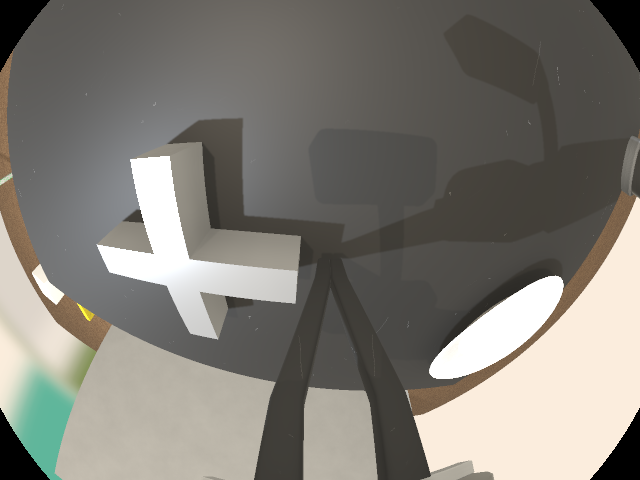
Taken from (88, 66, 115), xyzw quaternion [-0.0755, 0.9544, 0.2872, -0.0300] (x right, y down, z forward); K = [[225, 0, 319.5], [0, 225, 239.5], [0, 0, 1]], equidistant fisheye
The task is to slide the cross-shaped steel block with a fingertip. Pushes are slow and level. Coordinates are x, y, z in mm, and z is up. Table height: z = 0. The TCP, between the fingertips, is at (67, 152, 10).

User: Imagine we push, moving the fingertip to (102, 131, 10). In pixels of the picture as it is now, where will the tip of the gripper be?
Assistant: (272, 228)

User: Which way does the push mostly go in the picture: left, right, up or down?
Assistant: left

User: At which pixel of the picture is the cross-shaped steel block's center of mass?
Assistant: (187, 257)

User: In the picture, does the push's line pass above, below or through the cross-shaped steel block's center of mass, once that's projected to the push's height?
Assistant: Above it

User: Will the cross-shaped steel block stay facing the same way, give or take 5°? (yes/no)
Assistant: no
